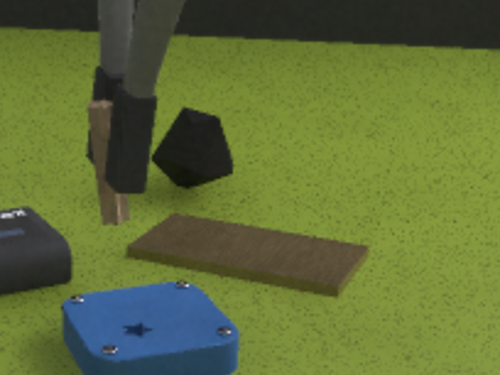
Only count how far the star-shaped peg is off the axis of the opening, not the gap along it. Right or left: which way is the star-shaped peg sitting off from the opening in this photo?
left

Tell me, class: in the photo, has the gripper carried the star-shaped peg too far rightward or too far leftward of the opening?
It has carried it too far leftward.

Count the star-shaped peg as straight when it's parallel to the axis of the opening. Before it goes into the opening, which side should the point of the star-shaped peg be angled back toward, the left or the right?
It should be angled back toward the left.

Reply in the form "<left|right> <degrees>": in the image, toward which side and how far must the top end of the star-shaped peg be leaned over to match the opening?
right 5
